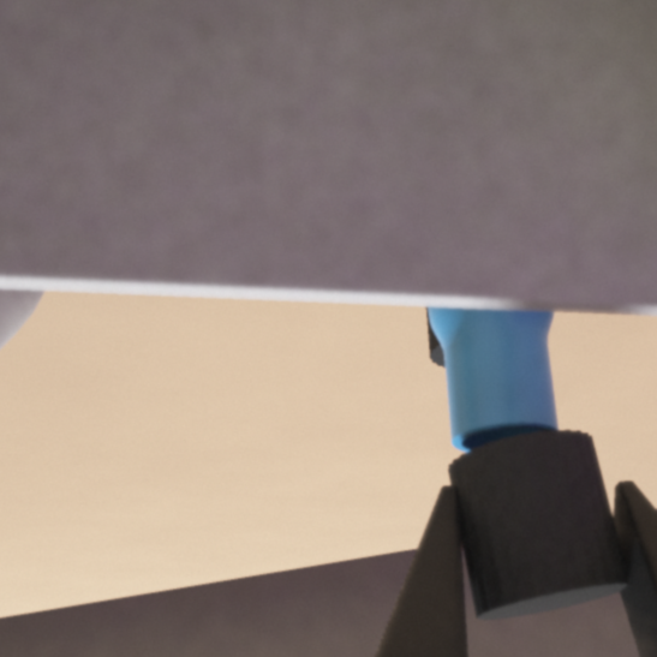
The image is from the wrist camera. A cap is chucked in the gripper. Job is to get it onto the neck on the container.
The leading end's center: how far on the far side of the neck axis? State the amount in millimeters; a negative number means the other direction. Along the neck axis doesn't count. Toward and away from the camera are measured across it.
-1.9
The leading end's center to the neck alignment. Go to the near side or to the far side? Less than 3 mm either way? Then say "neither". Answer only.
neither
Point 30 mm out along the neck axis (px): (524,628)
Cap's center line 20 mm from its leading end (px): (547,577)
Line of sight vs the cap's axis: 76°
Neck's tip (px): (505,440)
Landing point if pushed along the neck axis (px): (518,436)
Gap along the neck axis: 3.1 mm
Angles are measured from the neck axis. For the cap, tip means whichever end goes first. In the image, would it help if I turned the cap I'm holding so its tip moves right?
Yes
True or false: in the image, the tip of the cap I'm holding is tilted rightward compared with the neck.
False
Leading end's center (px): (520,454)
